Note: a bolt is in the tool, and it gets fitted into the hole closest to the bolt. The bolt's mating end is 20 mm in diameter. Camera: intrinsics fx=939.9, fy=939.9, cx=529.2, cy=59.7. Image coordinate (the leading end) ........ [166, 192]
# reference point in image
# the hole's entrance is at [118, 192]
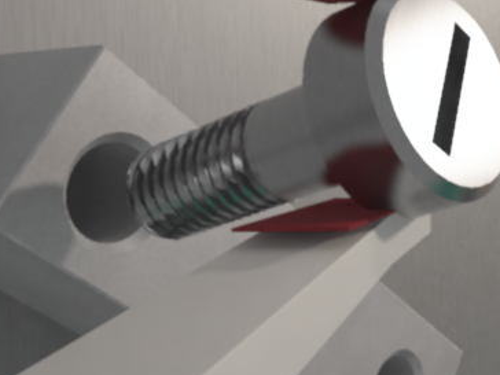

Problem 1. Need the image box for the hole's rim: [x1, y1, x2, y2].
[72, 141, 160, 243]
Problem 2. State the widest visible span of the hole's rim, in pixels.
103 px
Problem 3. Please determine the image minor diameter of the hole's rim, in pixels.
87 px
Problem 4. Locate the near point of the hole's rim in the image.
[72, 191]
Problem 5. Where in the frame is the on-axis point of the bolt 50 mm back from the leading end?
[351, 123]
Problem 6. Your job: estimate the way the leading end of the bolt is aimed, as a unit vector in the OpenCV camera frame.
[-0.83, 0.31, 0.47]
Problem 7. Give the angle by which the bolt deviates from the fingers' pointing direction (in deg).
72.8°
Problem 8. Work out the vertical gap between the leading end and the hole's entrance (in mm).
13.0 mm
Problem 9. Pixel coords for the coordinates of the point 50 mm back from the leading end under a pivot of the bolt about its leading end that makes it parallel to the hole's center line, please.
[360, 197]
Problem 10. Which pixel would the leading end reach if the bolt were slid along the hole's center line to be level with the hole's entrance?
[124, 191]
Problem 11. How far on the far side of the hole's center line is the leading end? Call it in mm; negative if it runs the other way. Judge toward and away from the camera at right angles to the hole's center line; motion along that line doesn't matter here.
1.4
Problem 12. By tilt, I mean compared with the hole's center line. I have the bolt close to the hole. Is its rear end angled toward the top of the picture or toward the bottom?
Top
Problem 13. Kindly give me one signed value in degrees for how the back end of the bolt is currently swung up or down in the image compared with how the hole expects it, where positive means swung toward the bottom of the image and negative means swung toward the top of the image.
-14.8°
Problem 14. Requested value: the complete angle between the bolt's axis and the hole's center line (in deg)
14.9°
